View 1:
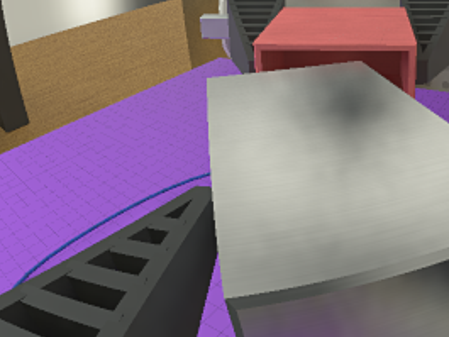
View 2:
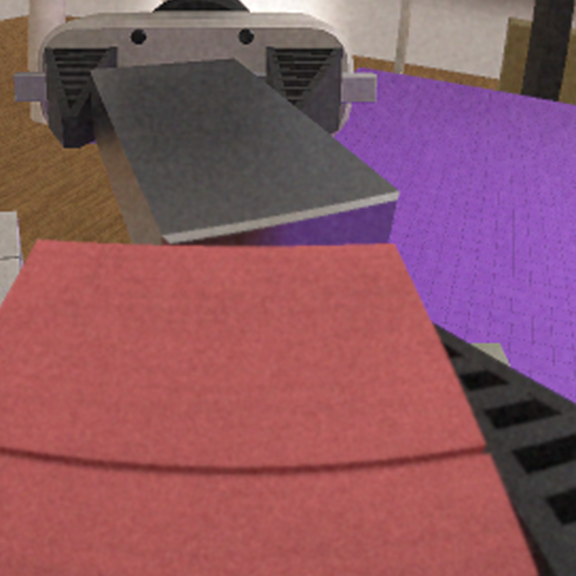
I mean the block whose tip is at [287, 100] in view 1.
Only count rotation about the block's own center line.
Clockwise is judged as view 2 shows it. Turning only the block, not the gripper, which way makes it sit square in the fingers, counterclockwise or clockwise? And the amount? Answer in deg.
2° counterclockwise
